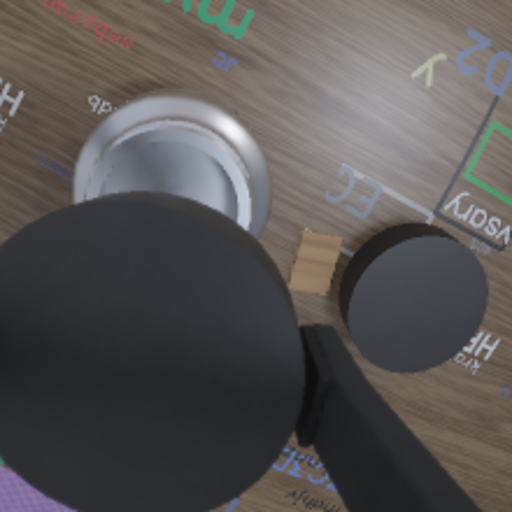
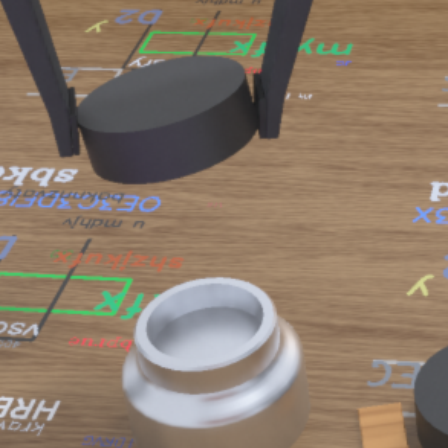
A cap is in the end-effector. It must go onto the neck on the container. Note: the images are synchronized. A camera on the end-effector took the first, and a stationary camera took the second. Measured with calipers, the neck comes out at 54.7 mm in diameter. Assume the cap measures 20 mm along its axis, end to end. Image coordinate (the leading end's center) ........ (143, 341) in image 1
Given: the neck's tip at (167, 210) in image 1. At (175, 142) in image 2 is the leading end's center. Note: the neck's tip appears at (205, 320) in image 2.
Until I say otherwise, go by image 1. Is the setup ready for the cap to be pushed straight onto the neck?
No. Tilt the cap's back end 7 degrees to the right and 7 degrees away from the viewer, pivoting on its leading end. Move the cap 1 mm to the left and 4 mm toward the viewer. Then guide it straight on.
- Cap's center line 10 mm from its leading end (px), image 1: (133, 357)
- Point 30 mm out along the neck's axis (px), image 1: (161, 238)
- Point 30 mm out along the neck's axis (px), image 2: (194, 258)
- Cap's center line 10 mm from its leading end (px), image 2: (168, 117)
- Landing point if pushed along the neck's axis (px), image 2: (208, 327)
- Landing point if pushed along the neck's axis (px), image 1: (168, 223)
